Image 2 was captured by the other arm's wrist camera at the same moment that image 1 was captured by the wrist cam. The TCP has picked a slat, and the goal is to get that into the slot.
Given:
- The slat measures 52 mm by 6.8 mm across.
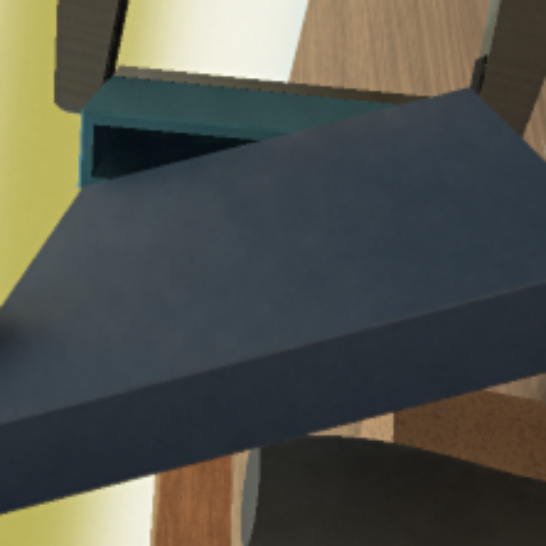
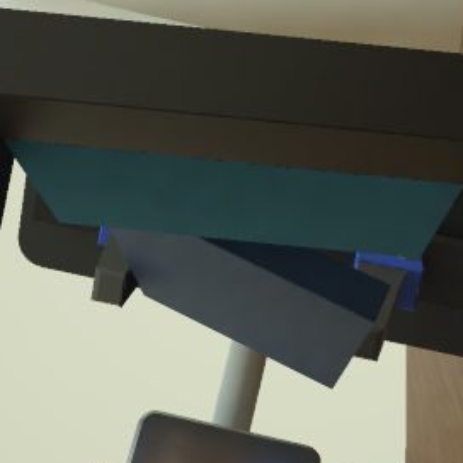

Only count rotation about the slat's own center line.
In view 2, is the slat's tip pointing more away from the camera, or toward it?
toward
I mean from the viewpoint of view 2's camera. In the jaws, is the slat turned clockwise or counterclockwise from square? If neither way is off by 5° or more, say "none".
clockwise
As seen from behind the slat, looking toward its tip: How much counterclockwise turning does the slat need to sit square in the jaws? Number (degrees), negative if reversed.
-14
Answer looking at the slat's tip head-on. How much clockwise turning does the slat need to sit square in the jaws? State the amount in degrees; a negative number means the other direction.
-14
